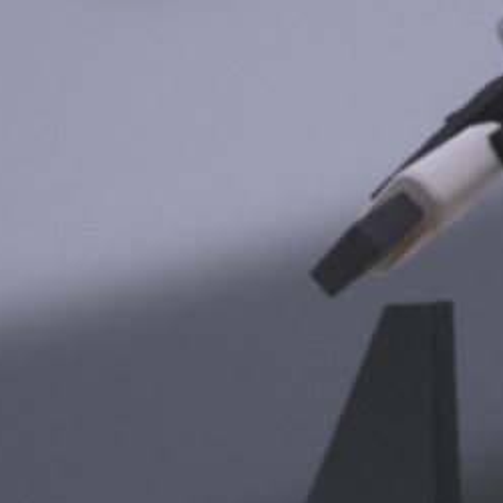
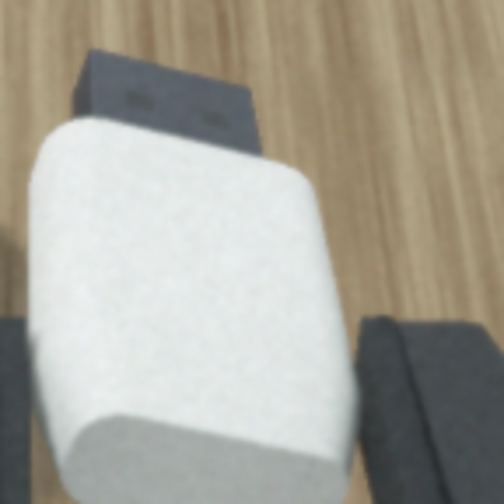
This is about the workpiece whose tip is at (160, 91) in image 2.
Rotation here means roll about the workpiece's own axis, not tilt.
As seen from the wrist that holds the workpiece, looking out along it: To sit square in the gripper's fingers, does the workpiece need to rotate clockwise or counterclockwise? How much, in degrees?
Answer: counterclockwise, 16°
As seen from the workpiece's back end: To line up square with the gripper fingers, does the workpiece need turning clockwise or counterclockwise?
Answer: counterclockwise
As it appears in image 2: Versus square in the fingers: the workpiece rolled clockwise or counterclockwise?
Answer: clockwise
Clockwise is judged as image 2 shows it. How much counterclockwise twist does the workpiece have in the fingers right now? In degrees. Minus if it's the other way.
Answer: -16
